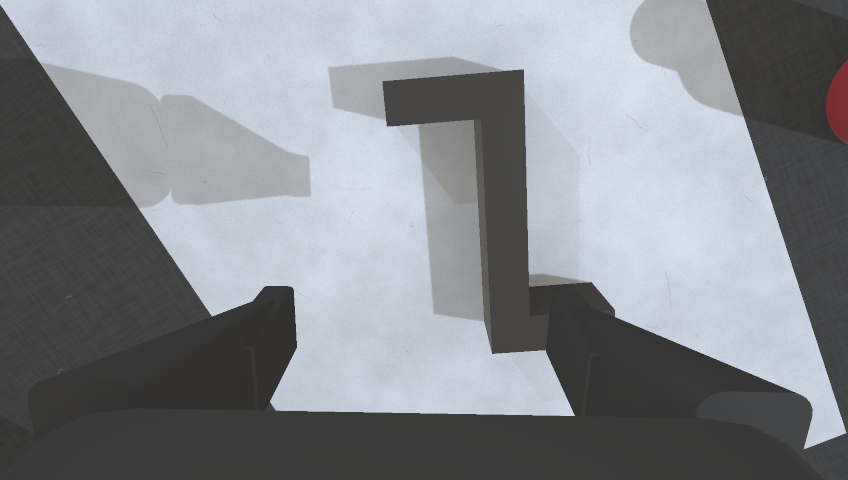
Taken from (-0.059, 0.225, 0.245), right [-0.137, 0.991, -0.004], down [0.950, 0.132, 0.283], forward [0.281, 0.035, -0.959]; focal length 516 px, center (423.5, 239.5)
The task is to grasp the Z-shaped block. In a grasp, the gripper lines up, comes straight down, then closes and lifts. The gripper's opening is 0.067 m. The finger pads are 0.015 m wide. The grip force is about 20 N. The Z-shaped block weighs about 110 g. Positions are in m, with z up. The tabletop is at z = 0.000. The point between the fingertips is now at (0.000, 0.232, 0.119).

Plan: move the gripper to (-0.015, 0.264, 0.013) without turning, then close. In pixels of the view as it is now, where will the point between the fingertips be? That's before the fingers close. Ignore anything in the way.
(497, 199)

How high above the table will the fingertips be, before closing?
0.013 m

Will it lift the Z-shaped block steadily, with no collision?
Yes.
